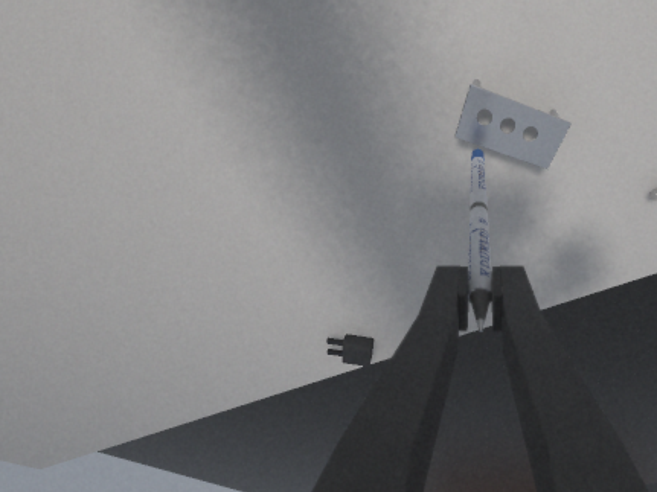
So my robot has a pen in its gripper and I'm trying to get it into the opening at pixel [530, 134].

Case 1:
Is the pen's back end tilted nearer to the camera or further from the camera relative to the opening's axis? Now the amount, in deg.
Nearer, 8°
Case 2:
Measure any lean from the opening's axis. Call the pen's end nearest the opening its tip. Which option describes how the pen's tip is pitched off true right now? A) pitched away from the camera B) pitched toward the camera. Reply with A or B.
A
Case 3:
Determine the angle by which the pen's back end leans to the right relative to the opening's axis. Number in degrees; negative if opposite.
+2
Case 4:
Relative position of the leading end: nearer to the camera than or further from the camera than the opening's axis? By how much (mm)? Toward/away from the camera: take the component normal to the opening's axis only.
Further, 3.2 mm
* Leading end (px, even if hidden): (477, 154)
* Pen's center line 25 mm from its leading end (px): (478, 169)
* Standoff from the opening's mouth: 10.0 mm
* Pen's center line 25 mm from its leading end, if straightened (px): (477, 175)
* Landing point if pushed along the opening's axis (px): (477, 147)
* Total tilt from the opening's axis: 8°
